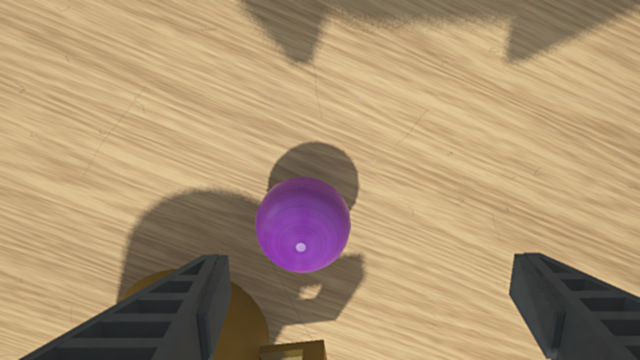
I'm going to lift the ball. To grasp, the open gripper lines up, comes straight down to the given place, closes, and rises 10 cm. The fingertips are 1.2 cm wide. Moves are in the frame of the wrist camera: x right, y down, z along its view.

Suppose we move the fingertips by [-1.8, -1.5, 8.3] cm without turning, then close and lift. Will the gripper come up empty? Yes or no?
No

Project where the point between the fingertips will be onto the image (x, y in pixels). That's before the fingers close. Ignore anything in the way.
[306, 199]

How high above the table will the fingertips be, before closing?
1.1 cm
